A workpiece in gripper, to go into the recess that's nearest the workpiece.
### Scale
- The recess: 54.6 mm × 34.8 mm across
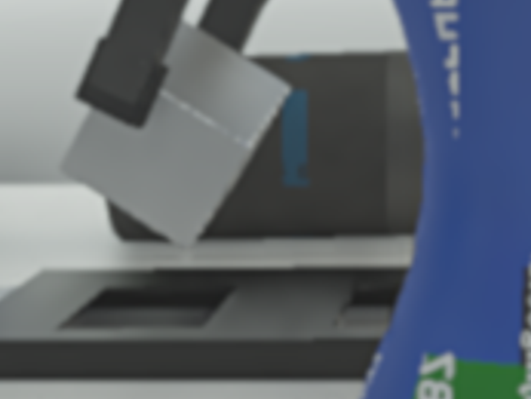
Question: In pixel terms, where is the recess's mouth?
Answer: [150, 306]
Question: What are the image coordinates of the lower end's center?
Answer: [150, 177]
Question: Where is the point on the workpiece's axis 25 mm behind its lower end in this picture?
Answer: [201, 85]
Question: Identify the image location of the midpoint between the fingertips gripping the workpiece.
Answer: [146, 120]
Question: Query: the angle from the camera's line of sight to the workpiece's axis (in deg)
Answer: 69.4°
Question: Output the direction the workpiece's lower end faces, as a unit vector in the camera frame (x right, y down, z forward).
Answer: [-0.47, 0.71, 0.52]
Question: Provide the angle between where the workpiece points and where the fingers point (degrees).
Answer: 16.3°
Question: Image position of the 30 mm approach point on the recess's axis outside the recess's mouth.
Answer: [144, 180]
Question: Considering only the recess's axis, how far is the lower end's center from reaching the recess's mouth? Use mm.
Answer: 31.2 mm
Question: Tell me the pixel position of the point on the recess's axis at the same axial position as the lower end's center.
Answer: [144, 175]
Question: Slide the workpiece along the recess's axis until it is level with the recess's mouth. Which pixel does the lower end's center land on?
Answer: [156, 308]
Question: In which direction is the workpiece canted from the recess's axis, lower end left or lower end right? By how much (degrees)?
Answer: Left, 30.3°
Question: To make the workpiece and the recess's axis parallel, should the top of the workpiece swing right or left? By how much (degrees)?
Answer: Left, 30.3°
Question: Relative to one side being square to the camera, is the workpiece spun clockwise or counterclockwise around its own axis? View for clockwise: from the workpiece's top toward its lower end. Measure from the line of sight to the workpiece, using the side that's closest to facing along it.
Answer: Clockwise
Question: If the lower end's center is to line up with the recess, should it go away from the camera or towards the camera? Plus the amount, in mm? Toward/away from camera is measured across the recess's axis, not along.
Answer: Can't tell exactly from this view: somewhere between 0.0 mm and 17.0 mm away. A closer look or another angle would help.
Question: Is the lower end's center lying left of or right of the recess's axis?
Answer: Right
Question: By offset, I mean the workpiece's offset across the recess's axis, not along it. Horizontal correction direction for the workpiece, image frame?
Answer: left
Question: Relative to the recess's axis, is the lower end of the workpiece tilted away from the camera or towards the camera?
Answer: Away
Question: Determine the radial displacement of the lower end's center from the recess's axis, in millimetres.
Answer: 3.7 mm
